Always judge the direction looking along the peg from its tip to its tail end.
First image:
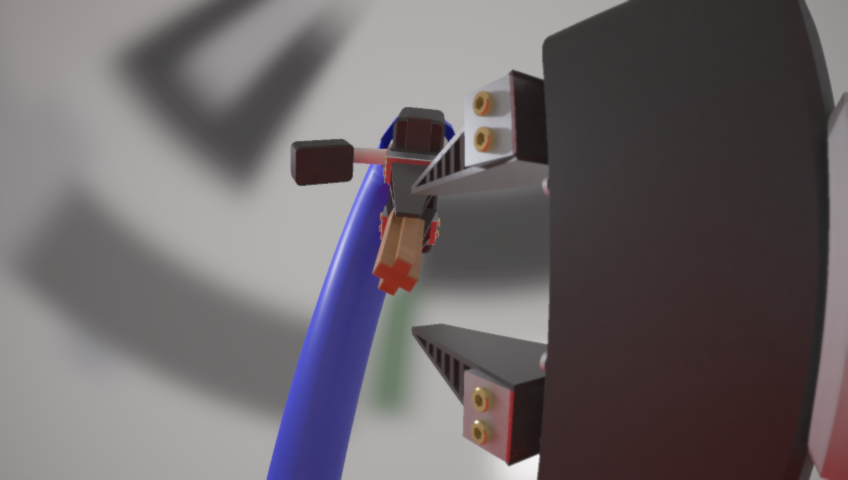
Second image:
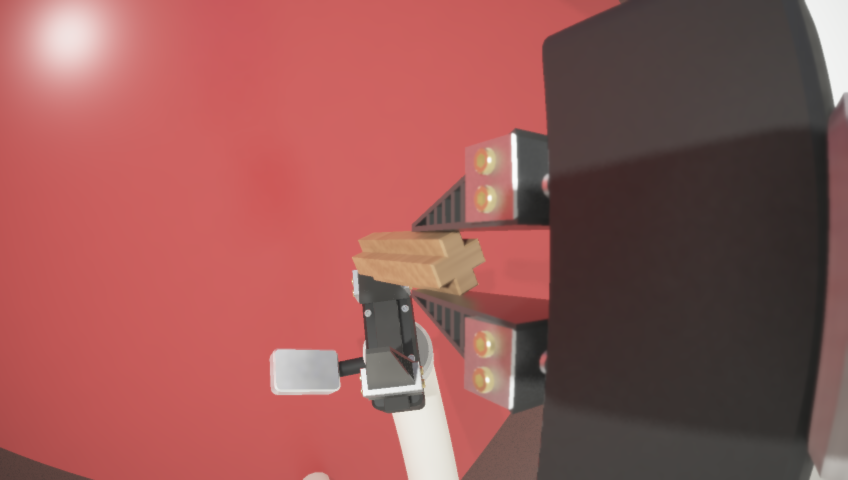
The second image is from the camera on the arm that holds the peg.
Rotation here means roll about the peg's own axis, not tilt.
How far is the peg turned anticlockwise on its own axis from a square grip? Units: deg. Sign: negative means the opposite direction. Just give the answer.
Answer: -23.8
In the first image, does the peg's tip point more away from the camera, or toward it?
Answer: toward
